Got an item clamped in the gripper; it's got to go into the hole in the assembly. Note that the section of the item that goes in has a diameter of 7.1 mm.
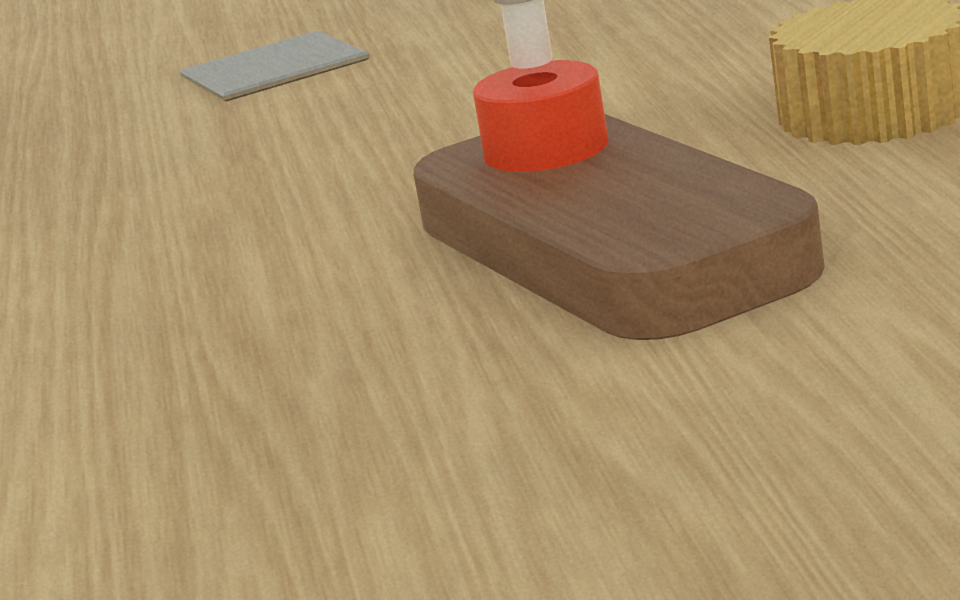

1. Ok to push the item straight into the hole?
Yes. It's lined up and straight, so slide it straight in.
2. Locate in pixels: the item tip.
(531, 62)
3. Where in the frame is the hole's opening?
(534, 79)
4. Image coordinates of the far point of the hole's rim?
(533, 73)
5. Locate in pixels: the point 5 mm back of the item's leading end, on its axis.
(527, 33)
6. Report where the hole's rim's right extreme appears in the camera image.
(557, 75)
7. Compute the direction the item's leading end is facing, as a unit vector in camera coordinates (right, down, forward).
[0.17, 0.91, 0.37]
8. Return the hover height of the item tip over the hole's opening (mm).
3
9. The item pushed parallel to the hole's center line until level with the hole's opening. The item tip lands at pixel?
(534, 79)
